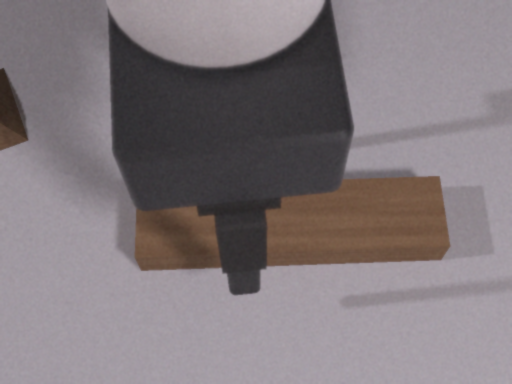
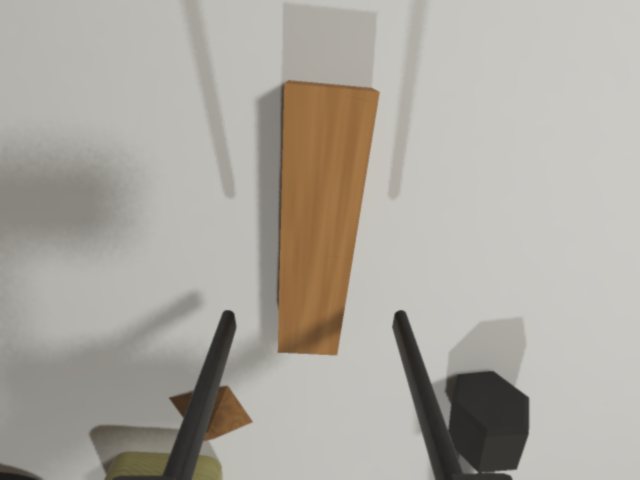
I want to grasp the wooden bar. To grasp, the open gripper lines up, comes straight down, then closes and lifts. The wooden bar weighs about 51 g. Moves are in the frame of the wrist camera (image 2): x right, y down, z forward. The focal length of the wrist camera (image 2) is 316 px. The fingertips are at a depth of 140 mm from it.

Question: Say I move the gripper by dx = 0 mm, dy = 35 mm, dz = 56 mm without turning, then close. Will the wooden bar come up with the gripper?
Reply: No.

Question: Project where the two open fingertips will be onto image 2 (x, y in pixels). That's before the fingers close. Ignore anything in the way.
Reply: (261, 352) and (372, 352)

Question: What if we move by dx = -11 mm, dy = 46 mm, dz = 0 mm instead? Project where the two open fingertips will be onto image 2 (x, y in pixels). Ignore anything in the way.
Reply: (212, 423) and (368, 423)
